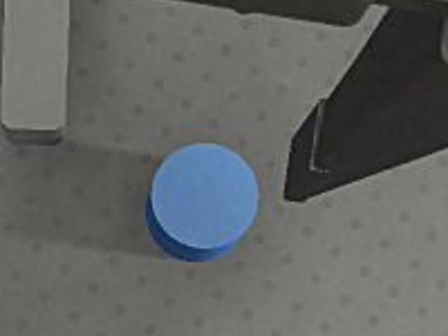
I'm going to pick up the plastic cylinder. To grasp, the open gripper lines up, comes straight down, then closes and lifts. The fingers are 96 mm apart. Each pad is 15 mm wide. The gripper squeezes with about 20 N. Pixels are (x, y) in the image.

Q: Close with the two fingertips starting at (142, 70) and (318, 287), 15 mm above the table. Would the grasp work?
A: Yes.
